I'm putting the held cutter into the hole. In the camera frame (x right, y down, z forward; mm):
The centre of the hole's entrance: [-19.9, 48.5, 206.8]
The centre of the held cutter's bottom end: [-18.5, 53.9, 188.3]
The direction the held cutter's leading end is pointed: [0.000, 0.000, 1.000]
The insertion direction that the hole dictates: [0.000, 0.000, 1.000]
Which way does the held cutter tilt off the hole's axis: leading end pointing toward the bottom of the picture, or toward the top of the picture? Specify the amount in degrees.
0.0 degrees
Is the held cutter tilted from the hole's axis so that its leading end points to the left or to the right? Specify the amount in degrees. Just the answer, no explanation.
0.0 degrees
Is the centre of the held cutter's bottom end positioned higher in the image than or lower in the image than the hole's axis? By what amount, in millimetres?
lower, 5.3 mm
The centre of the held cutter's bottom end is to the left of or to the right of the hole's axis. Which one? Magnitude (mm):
right, 1.5 mm
